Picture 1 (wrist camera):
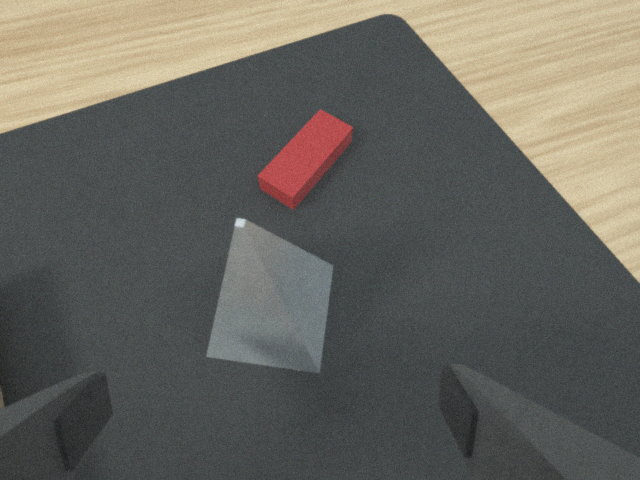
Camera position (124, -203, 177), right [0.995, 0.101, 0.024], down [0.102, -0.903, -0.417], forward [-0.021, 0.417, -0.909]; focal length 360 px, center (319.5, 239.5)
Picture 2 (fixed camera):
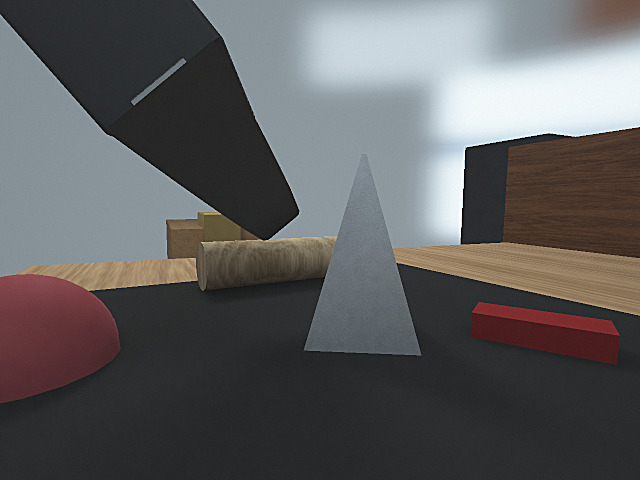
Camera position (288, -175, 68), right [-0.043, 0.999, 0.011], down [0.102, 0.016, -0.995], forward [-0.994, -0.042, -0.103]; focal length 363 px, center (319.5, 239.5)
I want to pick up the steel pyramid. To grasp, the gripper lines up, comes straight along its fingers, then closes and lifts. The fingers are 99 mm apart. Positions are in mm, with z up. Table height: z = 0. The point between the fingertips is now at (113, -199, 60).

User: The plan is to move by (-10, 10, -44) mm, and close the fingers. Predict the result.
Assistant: It slips out as the fingers close.

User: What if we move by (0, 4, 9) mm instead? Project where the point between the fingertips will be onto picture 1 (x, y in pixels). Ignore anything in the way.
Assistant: (276, 372)

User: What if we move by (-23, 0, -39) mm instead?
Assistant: (227, 386)

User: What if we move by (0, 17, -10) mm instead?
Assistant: (287, 336)
